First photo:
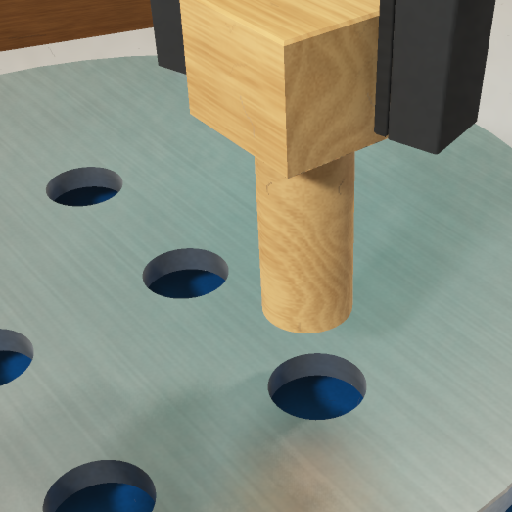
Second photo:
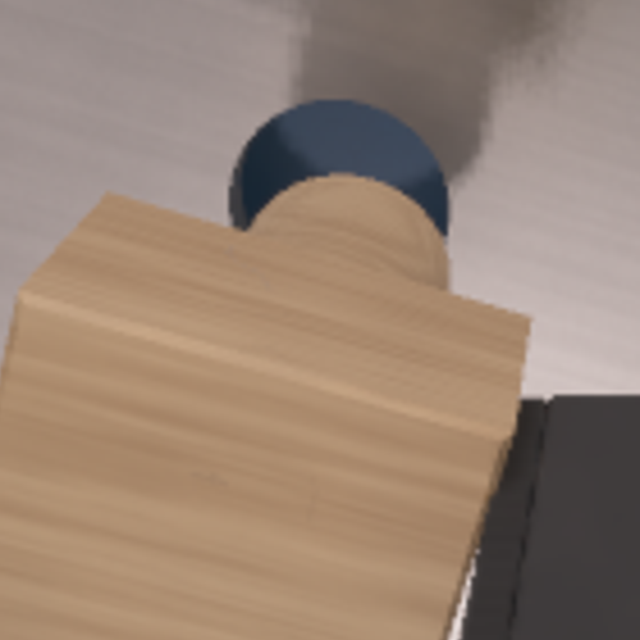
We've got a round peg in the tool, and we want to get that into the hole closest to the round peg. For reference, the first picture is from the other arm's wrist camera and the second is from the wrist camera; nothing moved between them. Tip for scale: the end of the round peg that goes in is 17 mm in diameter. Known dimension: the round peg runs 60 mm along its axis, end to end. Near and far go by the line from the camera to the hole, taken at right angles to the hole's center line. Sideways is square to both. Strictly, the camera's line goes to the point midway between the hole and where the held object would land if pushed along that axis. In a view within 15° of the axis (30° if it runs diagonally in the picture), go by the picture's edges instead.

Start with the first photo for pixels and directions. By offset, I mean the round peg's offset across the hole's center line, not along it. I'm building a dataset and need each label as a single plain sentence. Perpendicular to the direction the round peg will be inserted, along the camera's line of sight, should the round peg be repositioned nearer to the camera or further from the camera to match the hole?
It should be repositioned nearer to the camera.
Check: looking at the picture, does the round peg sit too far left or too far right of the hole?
Too far left
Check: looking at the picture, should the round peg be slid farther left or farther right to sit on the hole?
Farther right
